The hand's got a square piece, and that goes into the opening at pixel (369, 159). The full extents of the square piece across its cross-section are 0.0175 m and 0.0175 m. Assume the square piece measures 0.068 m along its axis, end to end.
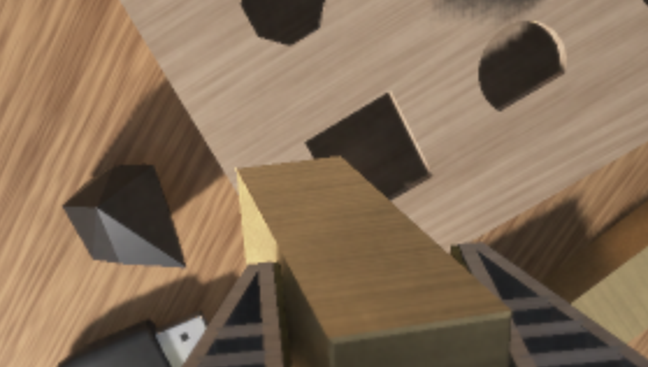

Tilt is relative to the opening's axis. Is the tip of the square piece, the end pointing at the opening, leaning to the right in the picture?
No
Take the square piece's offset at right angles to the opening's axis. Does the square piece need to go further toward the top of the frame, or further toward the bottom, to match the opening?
Further toward the top
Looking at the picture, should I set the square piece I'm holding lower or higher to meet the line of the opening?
higher
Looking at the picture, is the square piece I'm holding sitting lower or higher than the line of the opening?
lower
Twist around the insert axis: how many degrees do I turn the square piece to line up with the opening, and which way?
25°, counterclockwise
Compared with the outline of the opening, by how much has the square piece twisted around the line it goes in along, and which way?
Clockwise, 25°.
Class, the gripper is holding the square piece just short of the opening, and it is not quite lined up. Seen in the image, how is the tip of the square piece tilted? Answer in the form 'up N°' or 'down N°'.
up 3°
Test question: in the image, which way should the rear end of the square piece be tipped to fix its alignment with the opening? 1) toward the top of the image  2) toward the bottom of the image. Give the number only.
1
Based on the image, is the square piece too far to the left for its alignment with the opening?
Yes
